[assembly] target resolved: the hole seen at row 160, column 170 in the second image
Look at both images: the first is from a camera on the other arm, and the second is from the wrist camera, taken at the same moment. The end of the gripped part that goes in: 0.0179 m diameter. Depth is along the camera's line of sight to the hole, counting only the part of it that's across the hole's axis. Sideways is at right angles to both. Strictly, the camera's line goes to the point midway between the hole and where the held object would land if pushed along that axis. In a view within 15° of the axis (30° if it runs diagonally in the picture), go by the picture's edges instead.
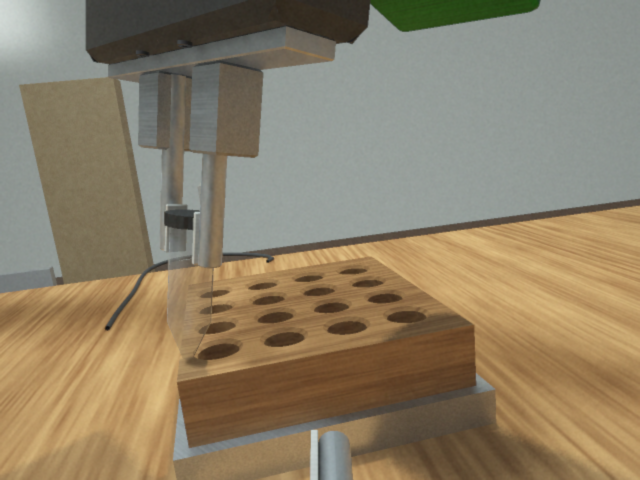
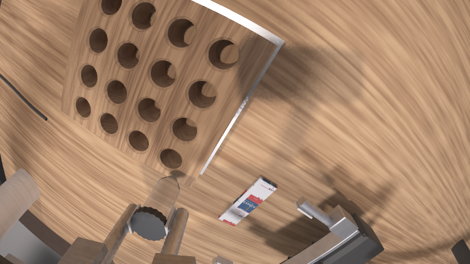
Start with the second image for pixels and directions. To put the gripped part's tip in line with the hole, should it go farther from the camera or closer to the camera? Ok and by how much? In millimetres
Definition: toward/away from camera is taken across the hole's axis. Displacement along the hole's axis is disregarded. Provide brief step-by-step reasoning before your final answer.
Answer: The second image: tip at (173, 177), hole at (170, 160)
The first image: tip at (187, 357), hole at (218, 348)
Let g be the gap along the axis, d the offset away from the second image's camera, and s the offset to the right in the second image
s ≈ 9.0 mm
In the second image it looks 10.3 mm out along the axis: 0.64 g + 0.76 d - 0.03 s = 10.3
In the first image it looks -1.1 mm out along the axis: 0.92 g + 0.03 d - 0.38 s = -1.1
Solving: g = 2.1 mm, d = 12.1 mm
Answer: Closer, 12.1 mm
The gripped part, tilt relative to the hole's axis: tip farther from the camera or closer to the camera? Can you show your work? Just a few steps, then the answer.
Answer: Tip at (173, 177)
50 mm back along its center line: (153, 215)
If it were straight, that would be at (150, 224)
The difference has a component of 8.2 px closer to the camera
At about 0.86 px/mm, that's 8.2 / 0.86 = 9.5 mm
Its rear end leans asin(9.5 / 50) = 11° that way, so its tip points farther from the camera
Answer: Farther
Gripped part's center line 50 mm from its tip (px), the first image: (192, 240)
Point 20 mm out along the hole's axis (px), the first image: (211, 306)
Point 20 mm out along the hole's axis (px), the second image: (160, 175)
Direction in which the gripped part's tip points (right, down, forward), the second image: [0.00, -0.28, 0.96]
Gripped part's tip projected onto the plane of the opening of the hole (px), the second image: (174, 175)
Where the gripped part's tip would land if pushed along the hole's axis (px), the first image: (188, 361)
